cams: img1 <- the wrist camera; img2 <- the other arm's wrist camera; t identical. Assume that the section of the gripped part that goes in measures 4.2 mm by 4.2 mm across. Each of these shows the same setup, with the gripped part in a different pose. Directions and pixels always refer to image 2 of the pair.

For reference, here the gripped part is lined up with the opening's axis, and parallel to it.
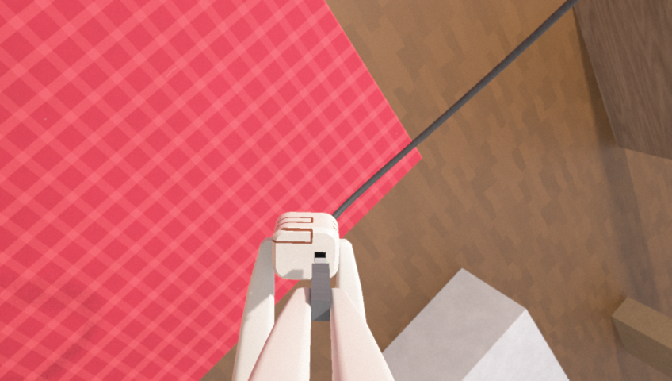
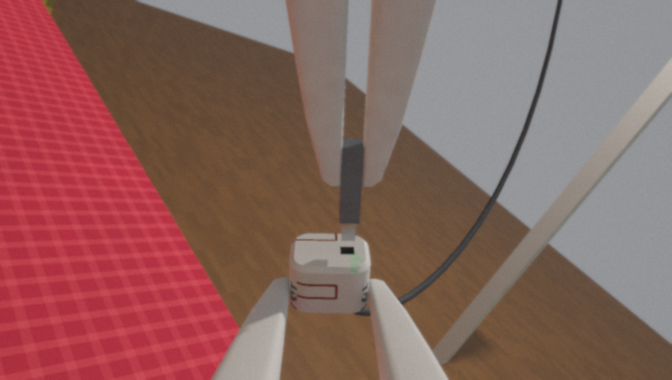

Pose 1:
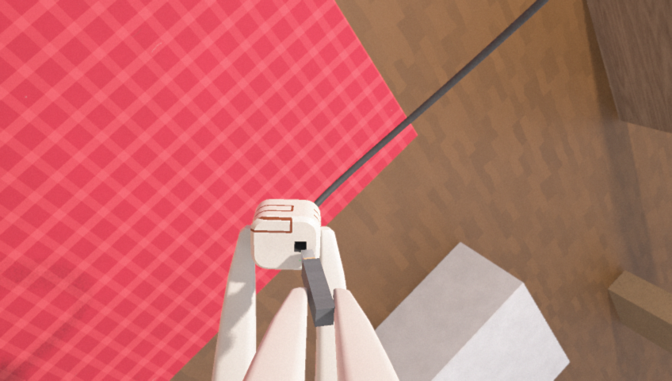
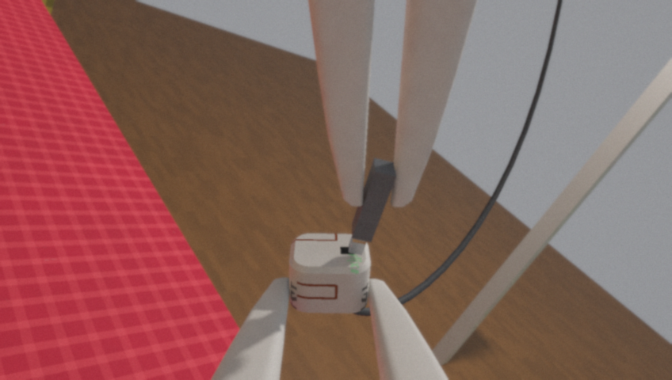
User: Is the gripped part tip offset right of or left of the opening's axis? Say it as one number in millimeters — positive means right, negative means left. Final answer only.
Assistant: 2.4
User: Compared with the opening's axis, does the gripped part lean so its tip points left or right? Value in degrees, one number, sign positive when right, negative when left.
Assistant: -13
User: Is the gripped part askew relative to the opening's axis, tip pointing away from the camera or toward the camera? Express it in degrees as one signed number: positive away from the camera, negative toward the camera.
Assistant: 8
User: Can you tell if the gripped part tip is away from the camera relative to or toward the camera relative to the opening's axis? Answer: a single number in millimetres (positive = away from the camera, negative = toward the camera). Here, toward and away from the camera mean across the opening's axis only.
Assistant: -1.8
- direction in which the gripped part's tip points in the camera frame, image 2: [-0.23, 0.80, 0.56]
